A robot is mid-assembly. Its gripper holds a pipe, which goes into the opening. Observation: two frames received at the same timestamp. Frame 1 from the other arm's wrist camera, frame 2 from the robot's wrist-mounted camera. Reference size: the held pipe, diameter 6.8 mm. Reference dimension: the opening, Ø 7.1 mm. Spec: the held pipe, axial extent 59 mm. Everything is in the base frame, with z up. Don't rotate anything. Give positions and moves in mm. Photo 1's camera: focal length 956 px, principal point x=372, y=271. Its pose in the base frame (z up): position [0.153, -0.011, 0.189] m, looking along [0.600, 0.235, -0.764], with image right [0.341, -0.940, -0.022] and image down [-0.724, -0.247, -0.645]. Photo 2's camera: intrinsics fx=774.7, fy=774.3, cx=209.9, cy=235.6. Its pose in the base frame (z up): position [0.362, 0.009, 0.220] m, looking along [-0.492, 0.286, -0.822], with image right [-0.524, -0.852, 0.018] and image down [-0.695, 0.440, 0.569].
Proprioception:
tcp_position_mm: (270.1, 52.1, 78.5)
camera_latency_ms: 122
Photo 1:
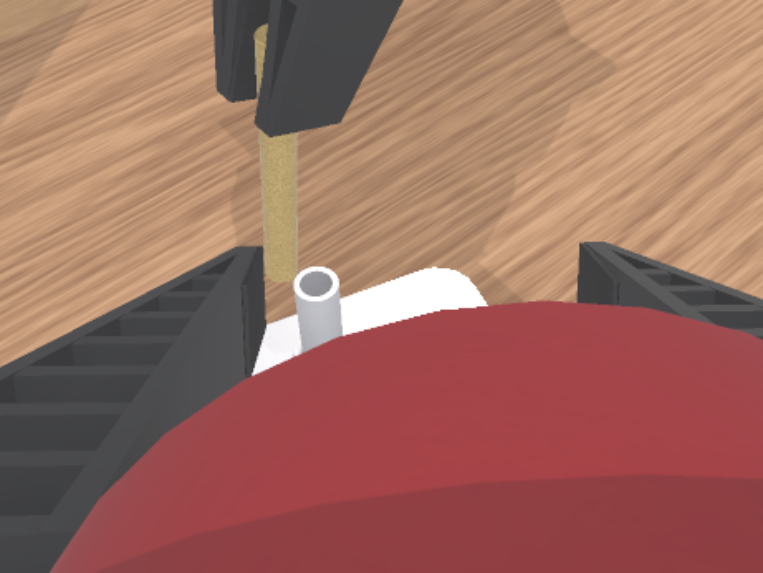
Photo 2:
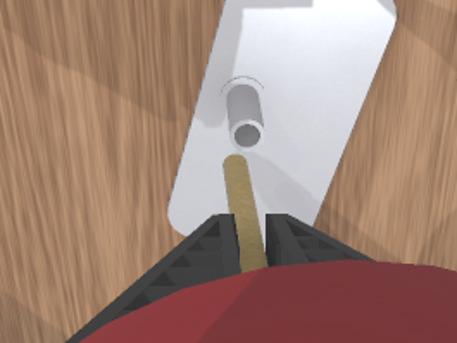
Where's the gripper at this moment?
(270.1, 52.1, 78.5)
